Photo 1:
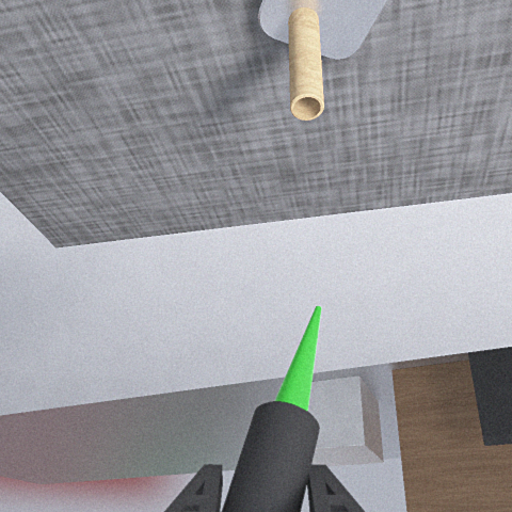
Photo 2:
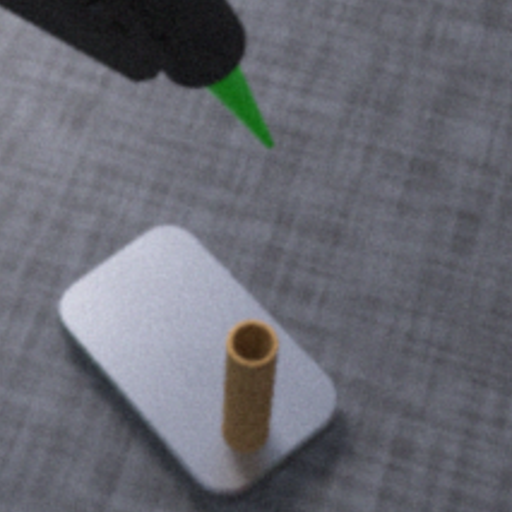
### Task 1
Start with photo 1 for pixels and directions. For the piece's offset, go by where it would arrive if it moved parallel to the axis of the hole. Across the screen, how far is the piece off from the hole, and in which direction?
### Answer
0.8 mm to the right

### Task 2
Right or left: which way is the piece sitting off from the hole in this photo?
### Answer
right

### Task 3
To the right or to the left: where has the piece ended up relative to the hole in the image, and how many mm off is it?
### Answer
To the right, 0.8 mm

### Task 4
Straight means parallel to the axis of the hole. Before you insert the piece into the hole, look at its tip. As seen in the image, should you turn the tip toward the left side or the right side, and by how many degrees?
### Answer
The left side, 13 degrees

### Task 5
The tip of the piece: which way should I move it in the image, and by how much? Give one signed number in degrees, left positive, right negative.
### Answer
13°

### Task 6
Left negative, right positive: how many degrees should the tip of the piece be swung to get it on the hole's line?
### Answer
-13°

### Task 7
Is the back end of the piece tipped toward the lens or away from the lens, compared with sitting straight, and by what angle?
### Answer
Toward the lens, 17°
